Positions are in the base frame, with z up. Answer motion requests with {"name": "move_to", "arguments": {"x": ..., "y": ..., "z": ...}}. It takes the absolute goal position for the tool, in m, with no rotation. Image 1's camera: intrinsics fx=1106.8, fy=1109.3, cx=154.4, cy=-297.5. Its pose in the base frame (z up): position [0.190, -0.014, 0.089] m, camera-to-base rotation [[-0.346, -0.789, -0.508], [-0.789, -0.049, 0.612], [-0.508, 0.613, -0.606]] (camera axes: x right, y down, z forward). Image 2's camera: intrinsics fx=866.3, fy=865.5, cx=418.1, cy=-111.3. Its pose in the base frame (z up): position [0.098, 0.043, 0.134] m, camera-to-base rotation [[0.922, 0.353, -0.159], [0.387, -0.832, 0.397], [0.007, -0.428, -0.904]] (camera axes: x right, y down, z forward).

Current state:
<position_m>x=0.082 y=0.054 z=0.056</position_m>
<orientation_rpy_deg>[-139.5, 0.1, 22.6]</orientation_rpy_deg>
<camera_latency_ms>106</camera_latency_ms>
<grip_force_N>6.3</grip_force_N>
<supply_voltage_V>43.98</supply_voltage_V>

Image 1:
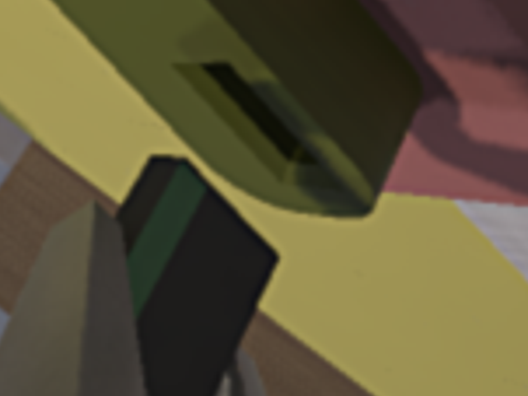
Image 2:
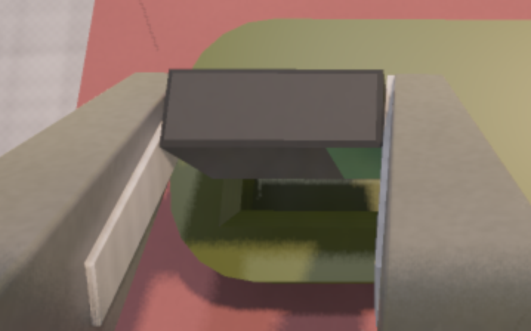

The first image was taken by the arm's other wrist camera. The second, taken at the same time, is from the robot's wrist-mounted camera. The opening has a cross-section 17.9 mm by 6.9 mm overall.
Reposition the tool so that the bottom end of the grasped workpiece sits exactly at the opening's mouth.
{"name": "move_to", "arguments": {"x": 0.084, "y": 0.053, "z": 0.047}}
